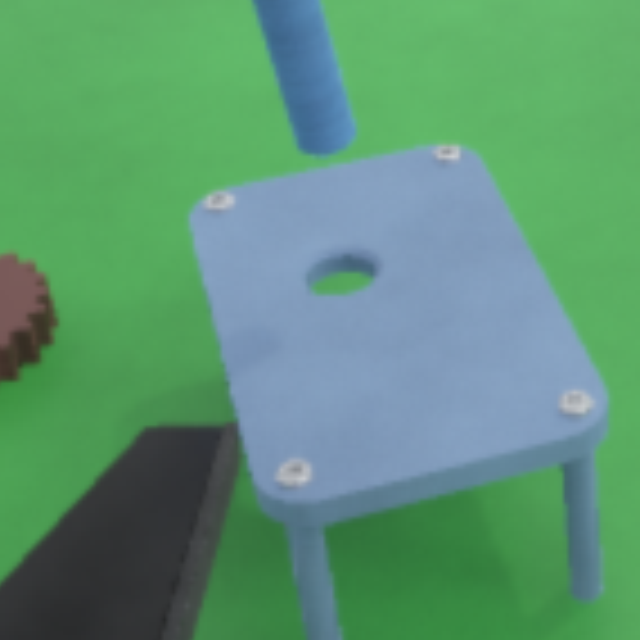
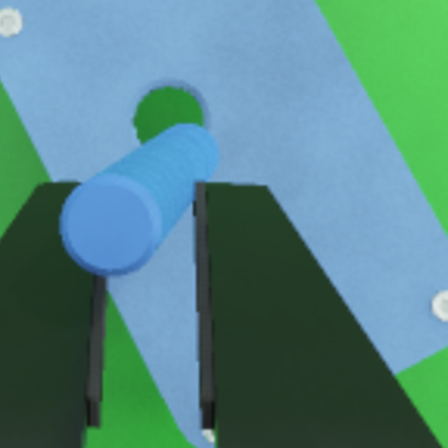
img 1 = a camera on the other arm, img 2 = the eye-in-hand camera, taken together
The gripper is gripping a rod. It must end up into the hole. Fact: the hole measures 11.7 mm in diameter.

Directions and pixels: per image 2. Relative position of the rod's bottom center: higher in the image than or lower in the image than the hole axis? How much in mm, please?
lower, 6.7 mm
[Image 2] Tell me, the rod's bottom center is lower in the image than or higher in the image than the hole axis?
lower
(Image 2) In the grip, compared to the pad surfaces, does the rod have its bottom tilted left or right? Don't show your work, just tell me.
right
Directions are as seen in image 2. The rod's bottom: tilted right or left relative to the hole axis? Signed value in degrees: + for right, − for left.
4.2
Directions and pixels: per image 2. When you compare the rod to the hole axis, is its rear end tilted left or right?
left
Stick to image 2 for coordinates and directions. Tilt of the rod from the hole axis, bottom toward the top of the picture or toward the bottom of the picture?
up
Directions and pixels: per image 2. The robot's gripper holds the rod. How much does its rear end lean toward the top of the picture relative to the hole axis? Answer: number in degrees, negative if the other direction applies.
-7.2
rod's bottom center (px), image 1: (327, 140)
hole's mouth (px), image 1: (339, 270)
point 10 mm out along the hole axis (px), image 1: (332, 219)
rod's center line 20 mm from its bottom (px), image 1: (294, 29)
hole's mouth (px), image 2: (168, 120)
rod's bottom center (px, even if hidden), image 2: (187, 154)
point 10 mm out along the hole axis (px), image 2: (165, 116)
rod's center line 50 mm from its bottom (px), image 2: (142, 196)
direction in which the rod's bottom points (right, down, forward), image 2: [0.13, 0.03, 0.99]
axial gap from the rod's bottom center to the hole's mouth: 28.7 mm
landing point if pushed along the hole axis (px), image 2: (191, 161)
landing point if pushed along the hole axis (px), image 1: (350, 296)
